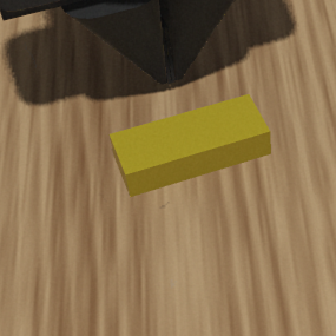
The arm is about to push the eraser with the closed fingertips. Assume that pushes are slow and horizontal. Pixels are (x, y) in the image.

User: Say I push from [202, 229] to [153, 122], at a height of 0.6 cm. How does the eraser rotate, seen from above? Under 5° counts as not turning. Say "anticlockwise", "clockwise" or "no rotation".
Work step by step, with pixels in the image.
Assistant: In the image, it goes mostly up.
The center of mass is at [191, 144].
The push's line passes left of the center of mass.
Pushing up, left of the center of mass, turns it clockwise.
Answer: clockwise
